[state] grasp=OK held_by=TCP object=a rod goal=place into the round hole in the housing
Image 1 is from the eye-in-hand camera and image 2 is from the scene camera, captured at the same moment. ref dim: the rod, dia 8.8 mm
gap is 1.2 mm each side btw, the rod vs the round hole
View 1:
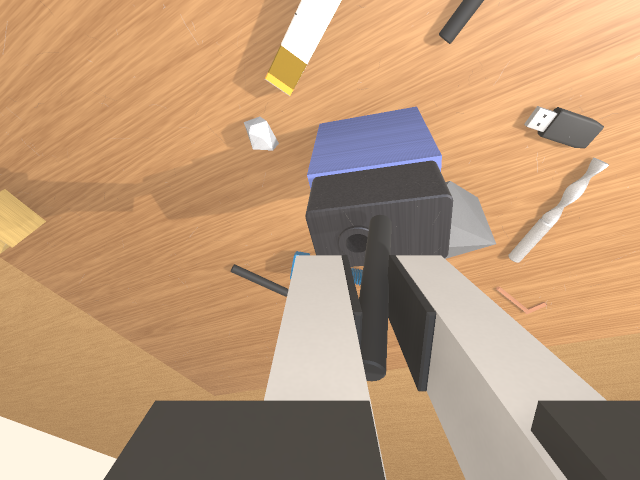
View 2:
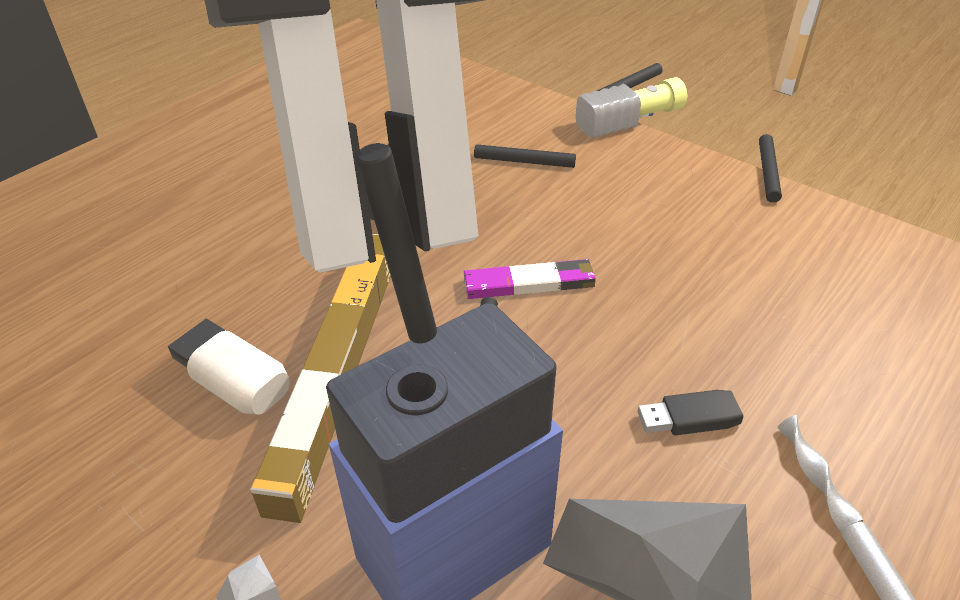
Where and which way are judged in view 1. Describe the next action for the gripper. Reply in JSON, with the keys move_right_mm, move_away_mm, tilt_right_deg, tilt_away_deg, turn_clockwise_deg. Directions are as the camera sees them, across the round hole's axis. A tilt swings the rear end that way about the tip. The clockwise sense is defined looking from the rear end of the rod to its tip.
{"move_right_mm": -10.0, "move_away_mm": 13.9, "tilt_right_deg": 6, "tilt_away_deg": 4, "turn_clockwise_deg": 0}
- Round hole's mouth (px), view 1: [357, 243]
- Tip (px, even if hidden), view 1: [380, 223]
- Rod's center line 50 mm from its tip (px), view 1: [371, 323]
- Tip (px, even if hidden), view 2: [423, 333]
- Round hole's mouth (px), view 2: [416, 386]
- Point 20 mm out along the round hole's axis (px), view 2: [411, 338]
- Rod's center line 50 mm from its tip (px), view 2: [386, 199]
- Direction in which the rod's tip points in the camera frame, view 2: [0.14, 0.72, 0.68]
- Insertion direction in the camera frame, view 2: [0.01, 0.73, 0.69]
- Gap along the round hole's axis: 4 mm
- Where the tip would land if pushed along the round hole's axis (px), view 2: [423, 343]
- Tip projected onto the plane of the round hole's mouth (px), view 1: [379, 217]
